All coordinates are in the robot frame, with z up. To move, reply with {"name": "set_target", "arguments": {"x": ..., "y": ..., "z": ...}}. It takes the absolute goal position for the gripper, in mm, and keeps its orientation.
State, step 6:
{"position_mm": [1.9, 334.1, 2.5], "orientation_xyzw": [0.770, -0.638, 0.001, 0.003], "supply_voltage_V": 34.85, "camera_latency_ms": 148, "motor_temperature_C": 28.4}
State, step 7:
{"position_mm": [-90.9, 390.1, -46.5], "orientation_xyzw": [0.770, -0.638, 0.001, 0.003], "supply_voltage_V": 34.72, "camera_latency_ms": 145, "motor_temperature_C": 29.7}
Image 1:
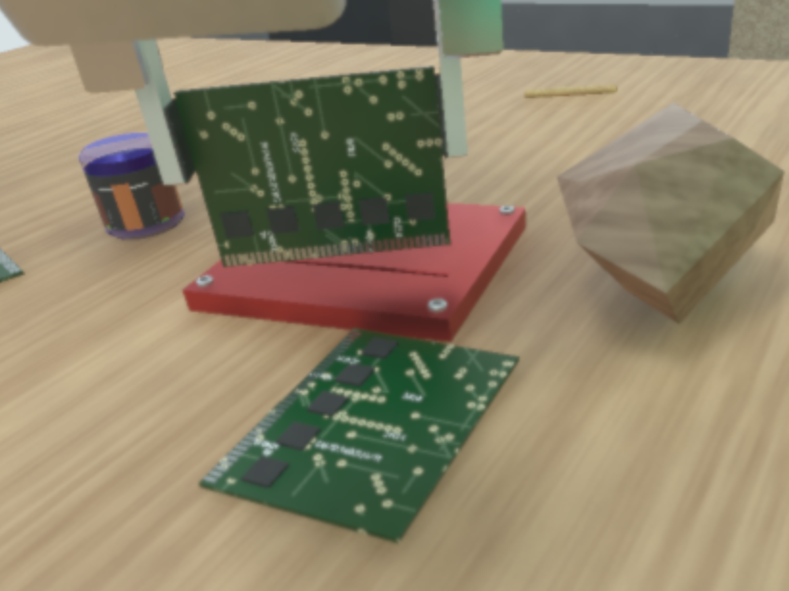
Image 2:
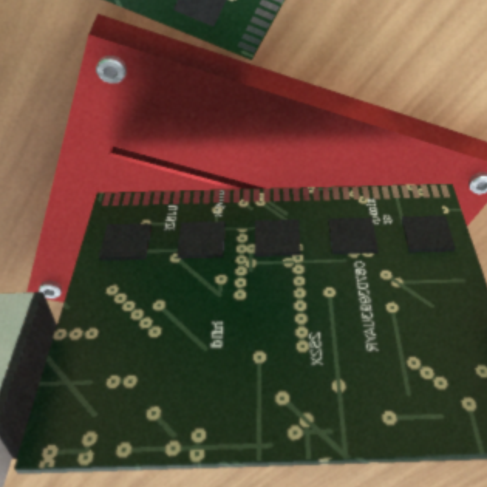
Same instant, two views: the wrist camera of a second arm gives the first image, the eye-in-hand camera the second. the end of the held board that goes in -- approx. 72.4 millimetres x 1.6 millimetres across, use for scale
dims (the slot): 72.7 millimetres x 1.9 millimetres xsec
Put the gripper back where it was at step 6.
{"name": "set_target", "arguments": {"x": 1.9, "y": 334.1, "z": 2.5}}
